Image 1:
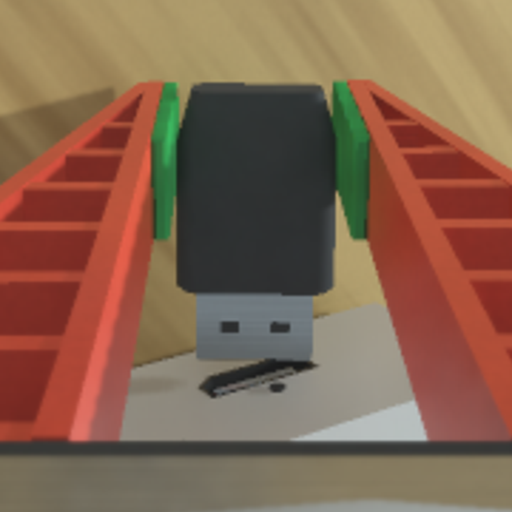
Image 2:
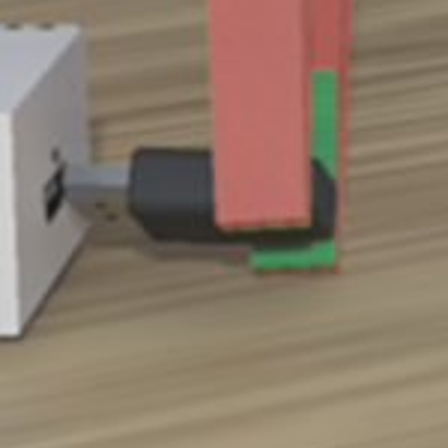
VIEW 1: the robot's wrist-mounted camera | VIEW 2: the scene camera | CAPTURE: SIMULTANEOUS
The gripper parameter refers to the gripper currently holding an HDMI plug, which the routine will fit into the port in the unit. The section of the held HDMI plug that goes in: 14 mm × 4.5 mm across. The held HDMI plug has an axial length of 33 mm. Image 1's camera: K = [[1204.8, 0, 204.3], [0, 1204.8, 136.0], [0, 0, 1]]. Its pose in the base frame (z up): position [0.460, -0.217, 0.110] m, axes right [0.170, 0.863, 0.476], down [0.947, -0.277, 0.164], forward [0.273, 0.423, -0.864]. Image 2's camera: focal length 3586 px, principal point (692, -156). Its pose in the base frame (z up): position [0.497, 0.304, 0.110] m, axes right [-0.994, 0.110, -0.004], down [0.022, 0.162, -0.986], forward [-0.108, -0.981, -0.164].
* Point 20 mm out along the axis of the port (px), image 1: (246, 219)
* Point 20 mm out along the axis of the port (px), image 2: (208, 193)
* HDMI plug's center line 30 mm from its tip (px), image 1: (256, 113)
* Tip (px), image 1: (253, 354)
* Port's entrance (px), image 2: (55, 193)
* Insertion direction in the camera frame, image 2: [-1.00, 0.00, 0.01]
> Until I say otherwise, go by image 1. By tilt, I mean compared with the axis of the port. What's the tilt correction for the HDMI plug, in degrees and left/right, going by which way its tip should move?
4° right
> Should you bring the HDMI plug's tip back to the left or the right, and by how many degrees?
The right, 4°
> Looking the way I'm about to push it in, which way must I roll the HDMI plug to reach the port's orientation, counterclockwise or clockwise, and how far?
Counterclockwise, 30°.
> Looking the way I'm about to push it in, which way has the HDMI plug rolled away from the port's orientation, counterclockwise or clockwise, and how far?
Clockwise, 30°.
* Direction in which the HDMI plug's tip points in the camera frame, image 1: [0.00, 0.98, 0.19]
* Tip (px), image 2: (75, 194)
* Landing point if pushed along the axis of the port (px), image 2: (55, 194)
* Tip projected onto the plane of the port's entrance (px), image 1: (255, 374)
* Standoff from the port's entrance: 3 mm
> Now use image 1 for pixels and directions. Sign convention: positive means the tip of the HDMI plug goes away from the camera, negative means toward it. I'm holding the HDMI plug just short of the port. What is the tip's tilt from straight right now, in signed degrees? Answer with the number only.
-2
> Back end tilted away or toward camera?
away
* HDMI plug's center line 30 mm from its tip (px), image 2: (302, 198)
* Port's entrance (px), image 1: (255, 374)
